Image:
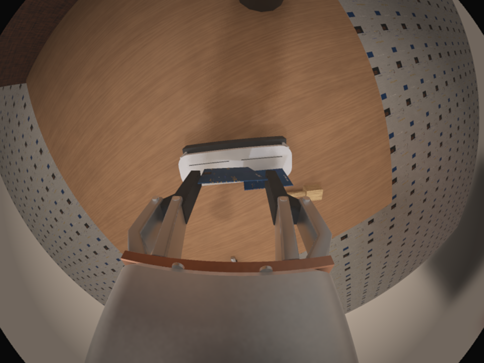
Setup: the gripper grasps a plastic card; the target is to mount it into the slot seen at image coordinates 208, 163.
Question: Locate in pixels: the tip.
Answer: (226, 168)
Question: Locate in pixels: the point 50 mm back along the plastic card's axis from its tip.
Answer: (229, 174)
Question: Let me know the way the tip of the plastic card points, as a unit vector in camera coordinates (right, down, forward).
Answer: [-0.15, -0.19, 0.97]
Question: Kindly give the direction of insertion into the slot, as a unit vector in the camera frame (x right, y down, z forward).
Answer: [-0.03, -0.42, 0.91]
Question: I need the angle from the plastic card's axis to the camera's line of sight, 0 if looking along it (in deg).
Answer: 8°
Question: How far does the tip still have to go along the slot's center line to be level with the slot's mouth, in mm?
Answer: Unclear from this far: about 12 to 36 mm. A closer look would settle it.
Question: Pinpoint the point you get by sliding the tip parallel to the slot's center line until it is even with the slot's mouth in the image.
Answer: (226, 163)
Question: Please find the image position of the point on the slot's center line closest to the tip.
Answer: (206, 167)
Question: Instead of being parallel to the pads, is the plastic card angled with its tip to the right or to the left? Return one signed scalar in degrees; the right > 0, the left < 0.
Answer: -9
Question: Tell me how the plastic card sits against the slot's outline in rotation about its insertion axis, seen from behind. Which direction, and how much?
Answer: Clockwise, 5 degrees
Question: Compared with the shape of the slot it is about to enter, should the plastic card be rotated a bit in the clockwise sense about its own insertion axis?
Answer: No
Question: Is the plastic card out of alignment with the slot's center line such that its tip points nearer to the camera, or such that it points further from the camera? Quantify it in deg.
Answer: further, 15°
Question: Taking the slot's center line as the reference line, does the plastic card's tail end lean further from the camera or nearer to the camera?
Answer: nearer
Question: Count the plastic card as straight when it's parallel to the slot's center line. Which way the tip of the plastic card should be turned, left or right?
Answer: It should be turned to the right.
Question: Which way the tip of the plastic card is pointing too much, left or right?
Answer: It points too much to the left.
